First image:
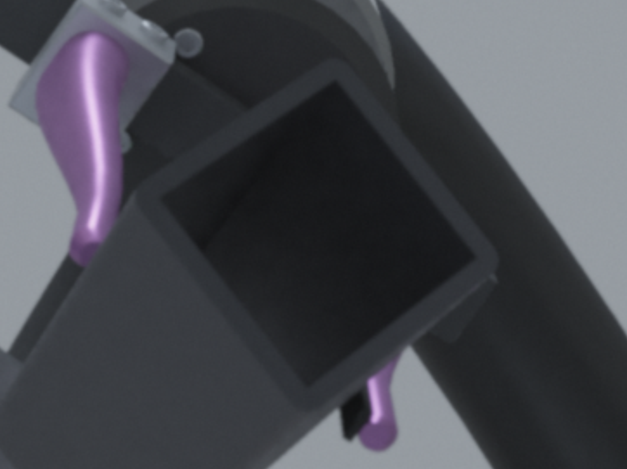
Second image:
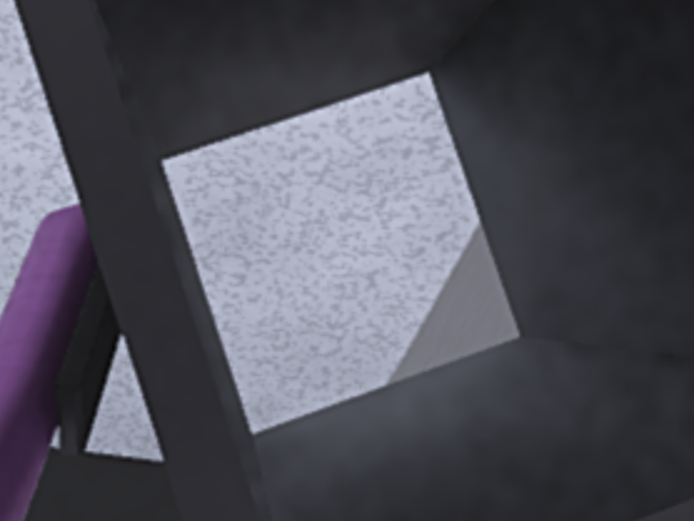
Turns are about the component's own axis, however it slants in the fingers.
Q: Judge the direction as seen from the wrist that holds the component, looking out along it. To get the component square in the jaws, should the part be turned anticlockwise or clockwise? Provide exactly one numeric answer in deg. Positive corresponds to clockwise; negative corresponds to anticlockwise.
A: +23

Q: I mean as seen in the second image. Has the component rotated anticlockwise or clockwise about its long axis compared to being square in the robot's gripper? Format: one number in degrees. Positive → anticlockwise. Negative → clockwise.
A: +23

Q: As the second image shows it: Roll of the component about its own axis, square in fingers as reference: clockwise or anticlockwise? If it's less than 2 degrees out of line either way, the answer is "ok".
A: Anticlockwise

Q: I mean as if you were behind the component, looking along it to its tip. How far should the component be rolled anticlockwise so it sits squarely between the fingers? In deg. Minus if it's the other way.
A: -23
